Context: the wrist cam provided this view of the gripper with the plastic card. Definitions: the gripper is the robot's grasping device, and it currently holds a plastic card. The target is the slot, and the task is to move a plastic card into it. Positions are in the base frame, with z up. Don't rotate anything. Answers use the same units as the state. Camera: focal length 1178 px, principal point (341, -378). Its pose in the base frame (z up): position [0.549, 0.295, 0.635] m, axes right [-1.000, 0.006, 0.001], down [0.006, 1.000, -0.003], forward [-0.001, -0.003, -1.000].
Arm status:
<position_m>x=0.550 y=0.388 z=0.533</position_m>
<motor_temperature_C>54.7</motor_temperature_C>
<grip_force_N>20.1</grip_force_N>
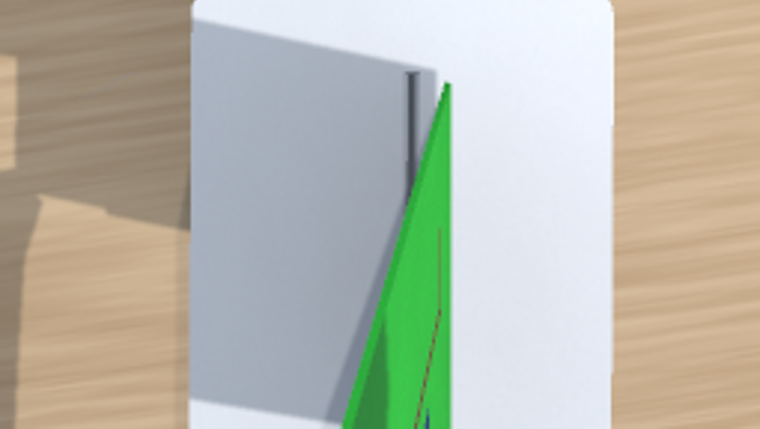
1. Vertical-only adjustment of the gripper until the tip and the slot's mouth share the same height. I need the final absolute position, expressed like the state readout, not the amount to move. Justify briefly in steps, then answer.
Now at x=0.550 y=0.388 z=0.533
Move by x=0.000 y=0.000 z=-0.003
x: 0.550 + 0.000 = 0.550
y: 0.388 + 0.000 = 0.388
z: 0.533 - 0.003 = 0.530
=> x=0.550 y=0.388 z=0.530
